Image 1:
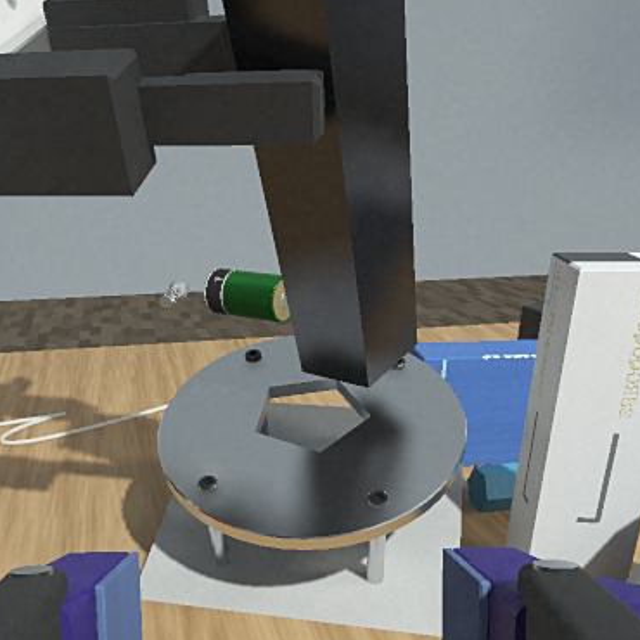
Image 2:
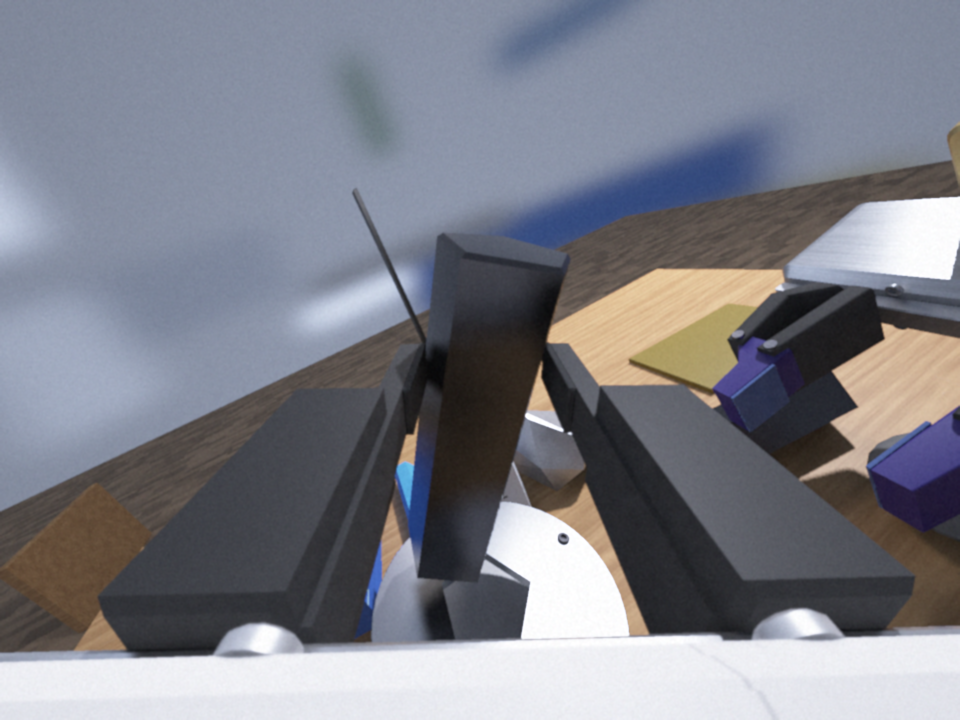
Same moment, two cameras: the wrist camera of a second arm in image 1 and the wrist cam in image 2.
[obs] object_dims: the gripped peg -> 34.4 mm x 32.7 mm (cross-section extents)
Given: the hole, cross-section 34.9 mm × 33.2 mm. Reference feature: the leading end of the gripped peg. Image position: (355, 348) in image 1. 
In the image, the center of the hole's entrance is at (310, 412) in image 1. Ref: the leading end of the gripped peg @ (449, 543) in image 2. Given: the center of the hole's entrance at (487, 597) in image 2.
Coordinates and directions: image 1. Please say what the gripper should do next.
Tilt the gripped peg's tail end 6 deg right and 9 deg away from the camera, pivoting on its leading end. Move the gripped peg 1.41 cm left and 1.23 cm toward the camera. Then slide it straight in.
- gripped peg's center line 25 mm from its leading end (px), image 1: (347, 281)
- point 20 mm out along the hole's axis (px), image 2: (487, 560)
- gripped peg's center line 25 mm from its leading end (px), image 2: (458, 499)
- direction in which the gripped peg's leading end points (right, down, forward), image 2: [-0.16, 0.87, 0.47]
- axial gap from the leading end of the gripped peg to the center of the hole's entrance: 1.38 cm
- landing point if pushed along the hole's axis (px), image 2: (450, 567)
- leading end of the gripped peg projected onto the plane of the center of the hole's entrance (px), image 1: (355, 385)
